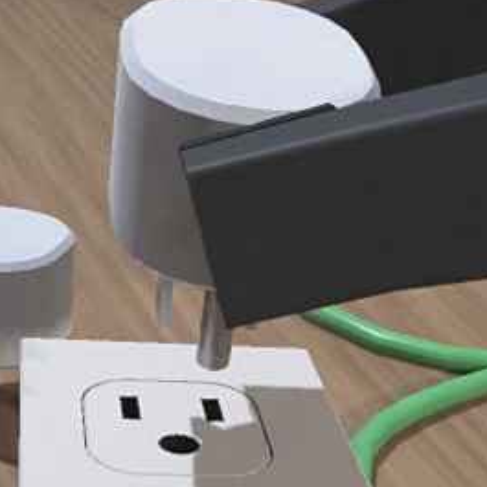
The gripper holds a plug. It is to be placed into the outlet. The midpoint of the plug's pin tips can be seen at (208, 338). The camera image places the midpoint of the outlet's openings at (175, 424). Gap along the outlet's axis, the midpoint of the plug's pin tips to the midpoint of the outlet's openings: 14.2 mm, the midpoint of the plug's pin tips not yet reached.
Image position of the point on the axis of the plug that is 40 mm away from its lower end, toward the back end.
(249, 60)
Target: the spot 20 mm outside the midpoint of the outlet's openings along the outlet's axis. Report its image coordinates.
(187, 299)
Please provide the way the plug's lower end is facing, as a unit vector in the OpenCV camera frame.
[-0.13, 0.72, 0.68]
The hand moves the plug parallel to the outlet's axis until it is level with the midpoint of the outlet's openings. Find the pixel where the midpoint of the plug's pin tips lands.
(198, 426)
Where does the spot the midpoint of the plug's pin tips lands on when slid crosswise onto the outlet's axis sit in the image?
(183, 337)
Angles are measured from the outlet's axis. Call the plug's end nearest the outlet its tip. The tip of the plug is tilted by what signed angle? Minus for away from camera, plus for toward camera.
-10.1°
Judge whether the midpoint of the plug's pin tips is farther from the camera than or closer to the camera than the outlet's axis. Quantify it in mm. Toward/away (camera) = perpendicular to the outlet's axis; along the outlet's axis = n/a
Farther, 0.3 mm
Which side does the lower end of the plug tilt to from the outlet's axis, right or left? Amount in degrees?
Left, 1.7°
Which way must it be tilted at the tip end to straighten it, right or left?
right
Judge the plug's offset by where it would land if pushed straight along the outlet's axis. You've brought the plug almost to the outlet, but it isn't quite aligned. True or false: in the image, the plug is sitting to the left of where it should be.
False
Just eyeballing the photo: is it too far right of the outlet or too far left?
It's too far right.
